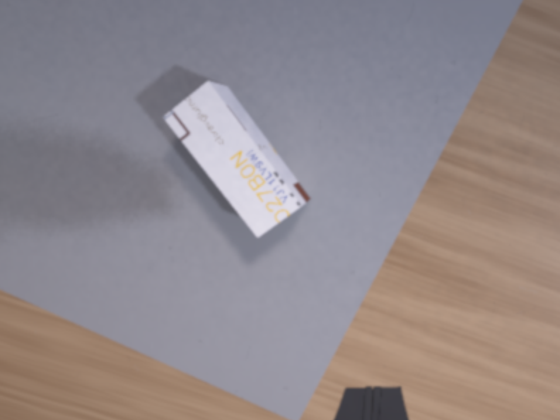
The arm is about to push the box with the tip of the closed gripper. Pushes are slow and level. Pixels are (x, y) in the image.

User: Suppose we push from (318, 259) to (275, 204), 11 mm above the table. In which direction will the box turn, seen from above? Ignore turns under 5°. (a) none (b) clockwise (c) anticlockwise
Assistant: a
